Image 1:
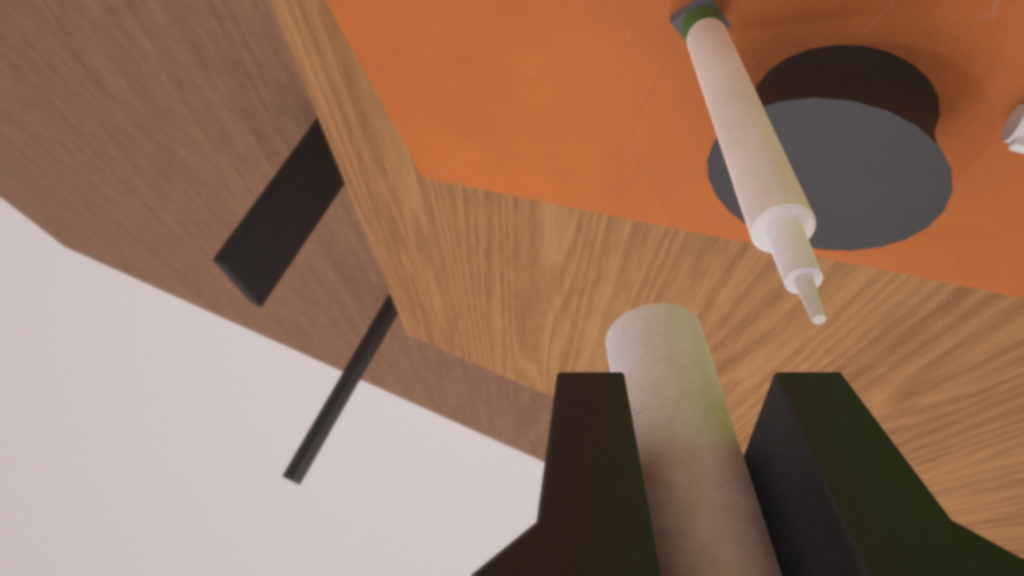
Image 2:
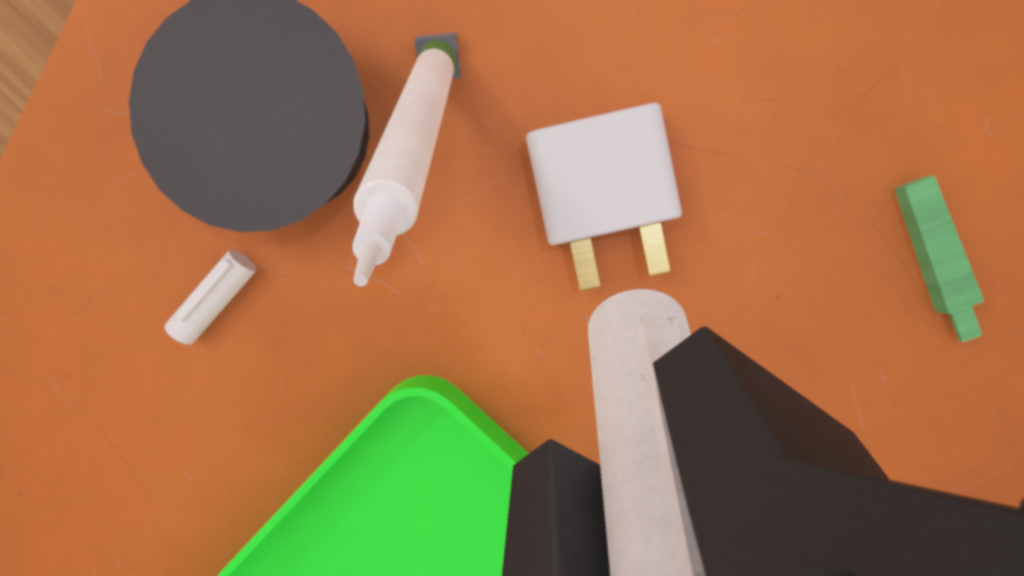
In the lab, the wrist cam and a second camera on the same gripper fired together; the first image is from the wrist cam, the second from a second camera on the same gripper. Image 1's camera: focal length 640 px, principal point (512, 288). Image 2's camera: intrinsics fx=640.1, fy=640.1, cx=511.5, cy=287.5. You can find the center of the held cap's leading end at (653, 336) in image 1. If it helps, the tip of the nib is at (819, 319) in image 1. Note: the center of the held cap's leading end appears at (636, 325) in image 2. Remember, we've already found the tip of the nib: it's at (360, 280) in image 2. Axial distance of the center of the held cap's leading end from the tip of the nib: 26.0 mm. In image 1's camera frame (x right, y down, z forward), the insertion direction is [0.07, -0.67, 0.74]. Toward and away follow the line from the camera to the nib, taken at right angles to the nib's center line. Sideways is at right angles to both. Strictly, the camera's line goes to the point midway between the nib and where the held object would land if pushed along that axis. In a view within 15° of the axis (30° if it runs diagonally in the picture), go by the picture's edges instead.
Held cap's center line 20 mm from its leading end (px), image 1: (692, 503)
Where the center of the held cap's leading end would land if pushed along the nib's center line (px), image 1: (636, 201)
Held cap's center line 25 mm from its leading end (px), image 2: (675, 540)
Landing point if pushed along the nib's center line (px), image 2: (605, 214)
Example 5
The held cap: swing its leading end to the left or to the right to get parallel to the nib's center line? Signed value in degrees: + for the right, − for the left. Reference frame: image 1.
4
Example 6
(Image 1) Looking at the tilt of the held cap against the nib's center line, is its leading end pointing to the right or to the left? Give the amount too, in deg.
Left, 4°
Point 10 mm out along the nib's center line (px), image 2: (346, 320)
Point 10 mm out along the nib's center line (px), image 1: (838, 367)
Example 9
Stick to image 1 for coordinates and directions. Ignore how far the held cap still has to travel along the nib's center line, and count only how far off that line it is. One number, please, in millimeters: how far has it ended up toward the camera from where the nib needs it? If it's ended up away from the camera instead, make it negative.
+32.0 mm
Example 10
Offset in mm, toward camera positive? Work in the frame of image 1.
32.0 mm
